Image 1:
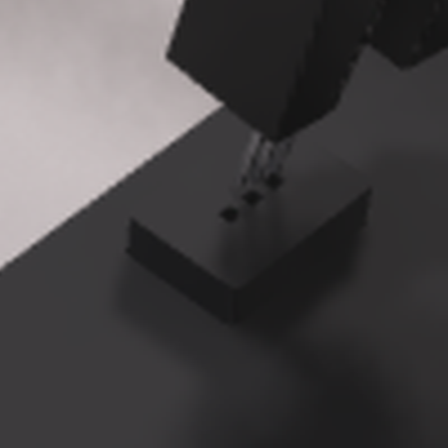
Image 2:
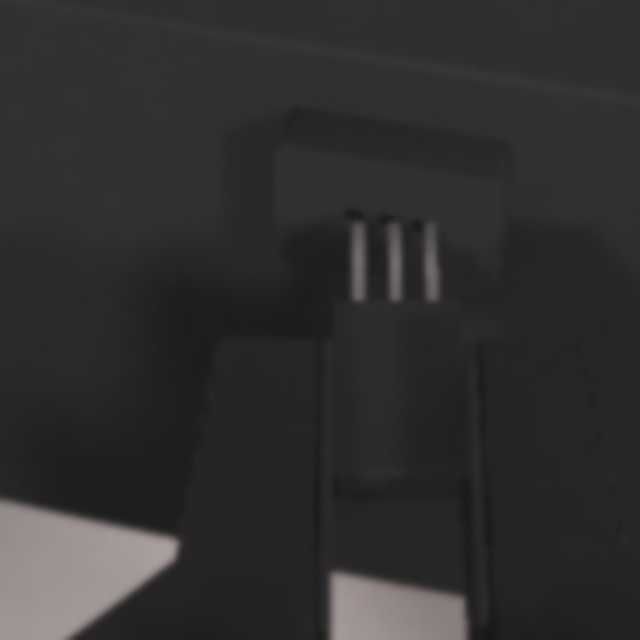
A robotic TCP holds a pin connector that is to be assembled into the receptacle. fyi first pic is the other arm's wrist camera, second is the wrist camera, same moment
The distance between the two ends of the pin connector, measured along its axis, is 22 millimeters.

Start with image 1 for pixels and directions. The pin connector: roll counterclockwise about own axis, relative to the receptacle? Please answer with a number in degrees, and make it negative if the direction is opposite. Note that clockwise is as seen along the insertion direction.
1
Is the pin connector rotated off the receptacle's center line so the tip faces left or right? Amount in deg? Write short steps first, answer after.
Tip at [253, 181]
10 mm back along its center line: [296, 86]
If it were straight, that would be at [265, 89]
The difference has a component of 31.0 px right
At about 13.31 px/mm, that's 31.0 / 13.31 = 2.3 mm
Its tail end leans asin(2.3 / 10) = 13° that way, so its tip points left
Answer: Left, 13°
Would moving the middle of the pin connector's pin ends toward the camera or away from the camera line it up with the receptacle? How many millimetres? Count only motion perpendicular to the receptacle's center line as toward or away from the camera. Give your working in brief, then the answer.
Image 1: tip at [253, 181], receptacle at [251, 197]
Image 2: tip at [394, 226], receptacle at [385, 222]
Let g be the gap along the axis, d the offset away from image 1's camera, and s the offset to the right in image 1
s ≈ 0.0 mm
In image 1 it looks 1.3 mm out along the axis: 0.7 g + 0.72 d = 1.3
In image 2 it looks 0.1 mm out along the axis: 0.7 g - 0.52 d + 0.49 s = 0.1
Solving: g = 0.9 mm, d = 1.0 mm
Answer: Toward, 1.0 mm
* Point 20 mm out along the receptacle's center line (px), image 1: [275, 9]
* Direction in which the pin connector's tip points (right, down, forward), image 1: [-0.26, 0.68, 0.69]
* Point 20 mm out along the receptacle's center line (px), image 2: [321, 427]
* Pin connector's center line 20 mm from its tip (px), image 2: [398, 463]
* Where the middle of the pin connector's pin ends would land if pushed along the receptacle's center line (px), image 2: [396, 218]
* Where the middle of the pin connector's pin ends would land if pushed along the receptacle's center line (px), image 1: [252, 188]
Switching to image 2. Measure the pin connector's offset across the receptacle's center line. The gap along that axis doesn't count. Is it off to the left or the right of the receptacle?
right
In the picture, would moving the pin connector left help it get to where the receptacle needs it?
Yes
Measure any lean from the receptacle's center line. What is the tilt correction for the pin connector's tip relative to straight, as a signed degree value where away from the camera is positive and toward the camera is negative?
+5°
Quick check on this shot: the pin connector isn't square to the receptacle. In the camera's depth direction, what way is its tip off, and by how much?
Toward the camera, 5°
